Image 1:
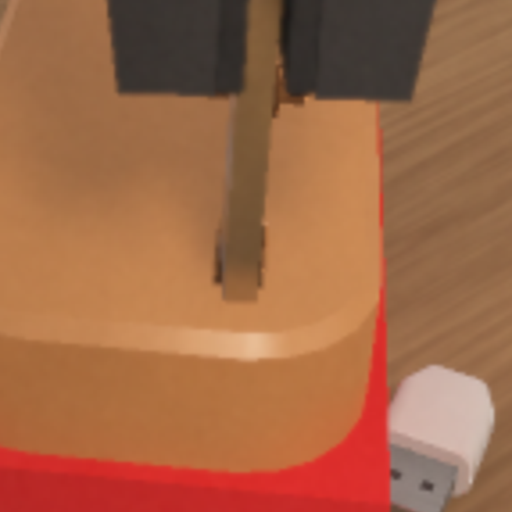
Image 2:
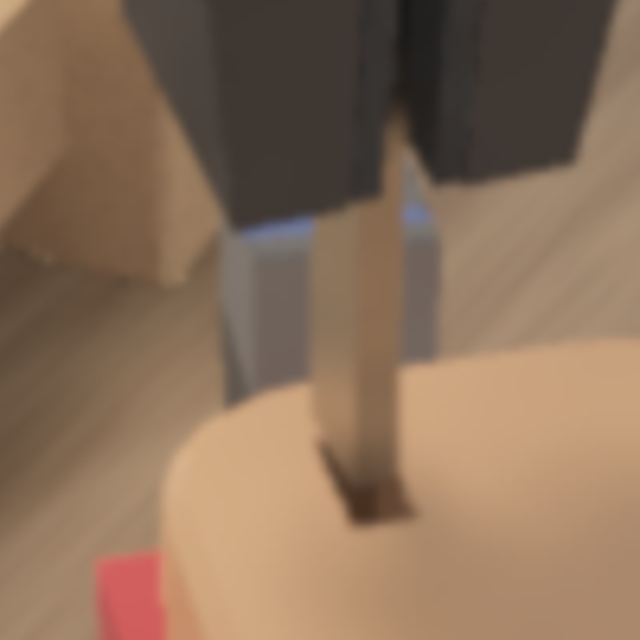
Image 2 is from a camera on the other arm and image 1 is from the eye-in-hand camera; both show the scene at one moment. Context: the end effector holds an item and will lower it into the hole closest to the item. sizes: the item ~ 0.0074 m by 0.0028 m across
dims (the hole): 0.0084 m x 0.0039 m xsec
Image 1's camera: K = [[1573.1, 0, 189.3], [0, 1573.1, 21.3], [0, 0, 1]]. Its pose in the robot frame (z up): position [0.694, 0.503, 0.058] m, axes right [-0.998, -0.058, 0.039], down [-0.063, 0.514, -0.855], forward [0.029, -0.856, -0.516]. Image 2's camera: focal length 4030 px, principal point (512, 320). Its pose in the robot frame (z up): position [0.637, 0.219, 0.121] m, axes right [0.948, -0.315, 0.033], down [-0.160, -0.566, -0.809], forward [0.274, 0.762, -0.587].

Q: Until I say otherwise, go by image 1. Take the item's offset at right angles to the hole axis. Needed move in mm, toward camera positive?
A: -3 mm
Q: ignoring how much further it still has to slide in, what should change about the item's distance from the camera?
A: make it farther
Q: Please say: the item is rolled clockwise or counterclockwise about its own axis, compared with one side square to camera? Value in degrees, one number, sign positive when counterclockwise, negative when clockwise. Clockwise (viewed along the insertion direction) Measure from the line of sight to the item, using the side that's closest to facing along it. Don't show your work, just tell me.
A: 4.6
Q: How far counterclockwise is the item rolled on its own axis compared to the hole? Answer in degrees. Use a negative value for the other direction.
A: 5.5
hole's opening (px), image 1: (241, 252)
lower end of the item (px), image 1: (238, 272)
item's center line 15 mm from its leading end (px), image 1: (248, 124)
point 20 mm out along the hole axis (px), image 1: (255, 53)
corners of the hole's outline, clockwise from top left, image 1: (222, 219), (265, 223), (261, 286), (214, 282)
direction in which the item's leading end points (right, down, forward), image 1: [-0.04, 0.86, 0.52]
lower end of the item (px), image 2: (354, 447)
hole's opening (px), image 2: (365, 478)
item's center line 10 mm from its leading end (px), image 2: (356, 312)
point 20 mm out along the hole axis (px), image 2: (369, 199)
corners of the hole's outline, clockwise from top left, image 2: (316, 440), (378, 431), (415, 516), (352, 526)
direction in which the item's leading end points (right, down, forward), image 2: [-0.03, 0.81, 0.59]
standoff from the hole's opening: 0 mm
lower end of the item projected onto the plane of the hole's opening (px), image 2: (354, 449)
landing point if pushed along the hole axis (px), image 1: (238, 273)
